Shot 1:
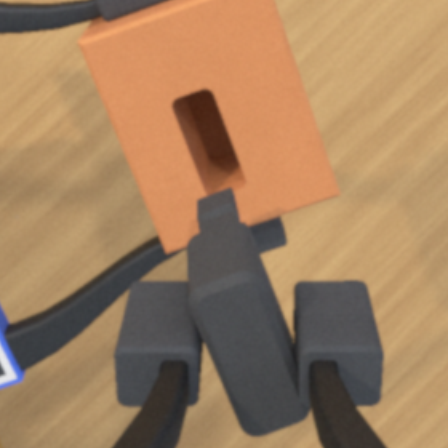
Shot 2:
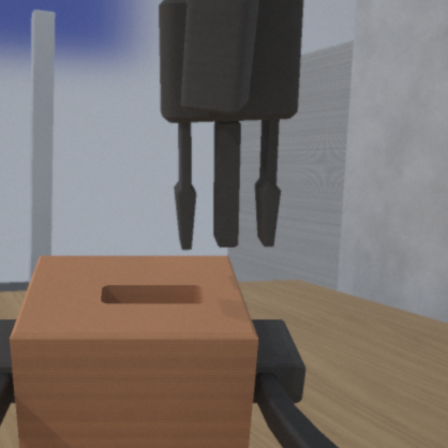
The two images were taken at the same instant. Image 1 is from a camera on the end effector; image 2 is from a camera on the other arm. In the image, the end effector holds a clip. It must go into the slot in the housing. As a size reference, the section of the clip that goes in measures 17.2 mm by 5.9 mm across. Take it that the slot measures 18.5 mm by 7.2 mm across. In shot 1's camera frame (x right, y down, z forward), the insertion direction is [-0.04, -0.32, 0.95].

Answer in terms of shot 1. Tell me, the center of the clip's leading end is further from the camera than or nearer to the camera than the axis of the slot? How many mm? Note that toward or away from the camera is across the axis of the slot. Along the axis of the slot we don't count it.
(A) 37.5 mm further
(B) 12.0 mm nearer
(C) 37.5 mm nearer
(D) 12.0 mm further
D
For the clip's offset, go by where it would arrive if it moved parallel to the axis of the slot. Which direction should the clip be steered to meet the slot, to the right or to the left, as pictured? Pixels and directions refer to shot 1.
It should be steered to the left.
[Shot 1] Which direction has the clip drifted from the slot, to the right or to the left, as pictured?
It has drifted to the right.
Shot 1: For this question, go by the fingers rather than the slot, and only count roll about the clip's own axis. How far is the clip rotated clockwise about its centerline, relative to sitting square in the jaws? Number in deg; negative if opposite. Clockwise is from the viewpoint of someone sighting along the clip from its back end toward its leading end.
-20.0
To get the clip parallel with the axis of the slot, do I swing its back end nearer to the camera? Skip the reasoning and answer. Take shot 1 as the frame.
No
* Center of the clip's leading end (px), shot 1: (231, 236)
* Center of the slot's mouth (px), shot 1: (209, 144)
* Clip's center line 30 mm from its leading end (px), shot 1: (245, 322)
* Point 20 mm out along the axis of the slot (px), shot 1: (209, 188)
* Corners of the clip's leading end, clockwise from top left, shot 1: (196, 199), (231, 186), (265, 271), (230, 284)
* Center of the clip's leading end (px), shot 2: (225, 242)
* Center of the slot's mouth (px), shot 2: (152, 294)
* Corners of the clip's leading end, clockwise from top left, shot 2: (178, 238), (266, 235), (274, 246), (181, 250)
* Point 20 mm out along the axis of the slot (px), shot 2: (154, 187)
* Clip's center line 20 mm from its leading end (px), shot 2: (227, 125)
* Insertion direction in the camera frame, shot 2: [0.00, 0.93, 0.37]
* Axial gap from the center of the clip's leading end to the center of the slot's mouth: 10.4 mm
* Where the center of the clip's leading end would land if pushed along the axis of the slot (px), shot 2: (222, 296)
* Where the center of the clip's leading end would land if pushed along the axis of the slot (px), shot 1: (229, 211)
